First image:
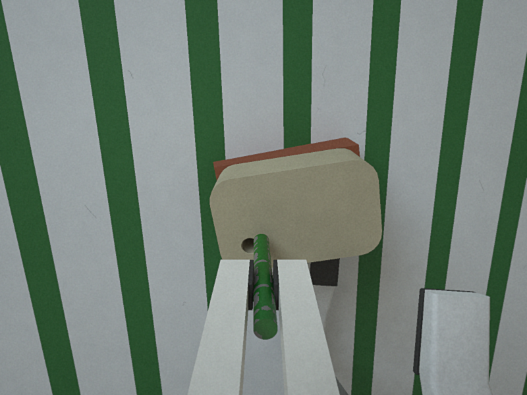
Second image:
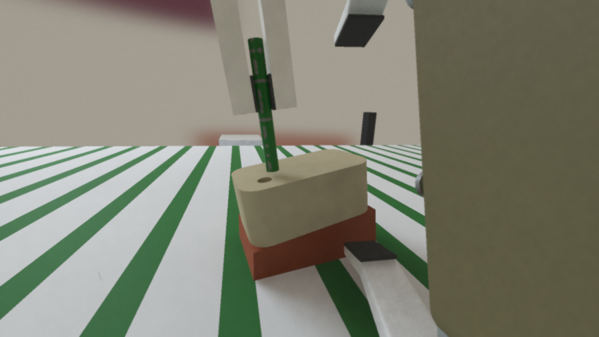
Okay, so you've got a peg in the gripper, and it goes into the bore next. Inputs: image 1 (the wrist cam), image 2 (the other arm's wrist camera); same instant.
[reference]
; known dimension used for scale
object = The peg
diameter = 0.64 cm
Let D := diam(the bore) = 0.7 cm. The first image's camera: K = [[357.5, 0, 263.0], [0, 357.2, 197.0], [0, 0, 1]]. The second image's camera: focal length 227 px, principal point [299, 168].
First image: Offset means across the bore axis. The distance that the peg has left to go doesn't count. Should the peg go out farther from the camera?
Yes
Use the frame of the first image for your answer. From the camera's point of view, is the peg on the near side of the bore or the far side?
The near side.
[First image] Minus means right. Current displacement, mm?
-4.6 mm
